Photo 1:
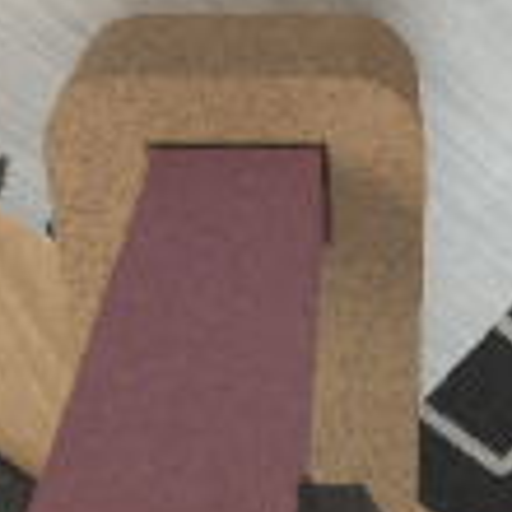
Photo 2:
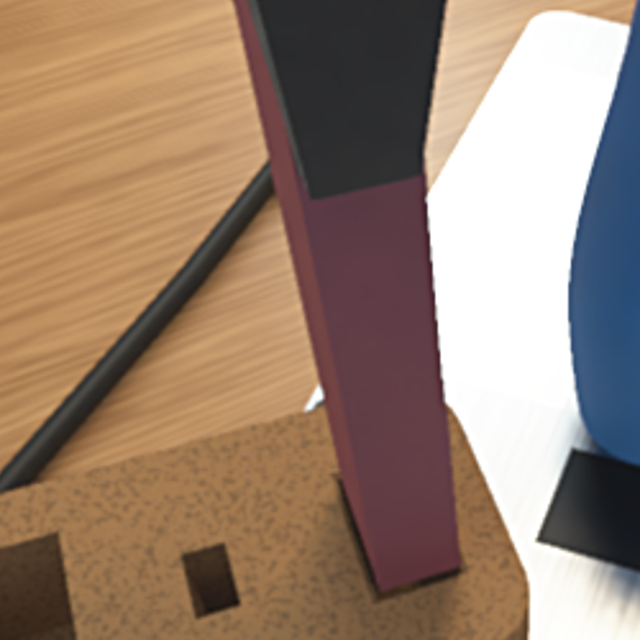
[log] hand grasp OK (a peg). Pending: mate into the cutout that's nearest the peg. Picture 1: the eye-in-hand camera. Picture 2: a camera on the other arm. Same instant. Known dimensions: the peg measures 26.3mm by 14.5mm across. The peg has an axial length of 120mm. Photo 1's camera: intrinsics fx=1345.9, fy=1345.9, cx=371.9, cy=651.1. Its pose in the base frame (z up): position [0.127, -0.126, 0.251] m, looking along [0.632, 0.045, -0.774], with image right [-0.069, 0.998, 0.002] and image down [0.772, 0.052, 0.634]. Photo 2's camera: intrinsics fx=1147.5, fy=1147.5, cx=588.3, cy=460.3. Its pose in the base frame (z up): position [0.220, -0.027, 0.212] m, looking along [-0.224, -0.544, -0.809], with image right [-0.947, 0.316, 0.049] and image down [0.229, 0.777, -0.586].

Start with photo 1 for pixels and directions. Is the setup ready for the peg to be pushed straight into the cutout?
Yes. It's lined up and straight, so slide it straight in.
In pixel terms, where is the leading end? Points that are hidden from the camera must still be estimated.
(240, 195)
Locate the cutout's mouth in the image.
(240, 194)
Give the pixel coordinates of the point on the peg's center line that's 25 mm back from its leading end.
(228, 259)
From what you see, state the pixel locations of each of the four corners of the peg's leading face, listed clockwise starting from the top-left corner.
(153, 149), (321, 149), (323, 239), (163, 239)
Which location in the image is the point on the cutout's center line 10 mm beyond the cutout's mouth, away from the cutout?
(236, 218)
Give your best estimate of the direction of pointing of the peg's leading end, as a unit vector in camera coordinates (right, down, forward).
[0.00, -0.64, 0.77]
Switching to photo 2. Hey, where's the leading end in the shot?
(399, 519)
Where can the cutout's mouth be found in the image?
(397, 522)
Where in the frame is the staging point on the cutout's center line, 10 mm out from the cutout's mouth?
(392, 491)
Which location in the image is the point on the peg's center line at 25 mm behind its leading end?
(385, 435)
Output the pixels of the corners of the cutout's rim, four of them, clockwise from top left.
(335, 476), (416, 453), (463, 570), (377, 598)
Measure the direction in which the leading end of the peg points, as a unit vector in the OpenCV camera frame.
[-0.05, 0.58, 0.81]
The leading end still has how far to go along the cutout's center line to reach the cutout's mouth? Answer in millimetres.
1 mm
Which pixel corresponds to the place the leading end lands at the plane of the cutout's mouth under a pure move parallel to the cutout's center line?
(399, 522)
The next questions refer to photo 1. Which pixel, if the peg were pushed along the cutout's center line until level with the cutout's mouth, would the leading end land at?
(241, 192)
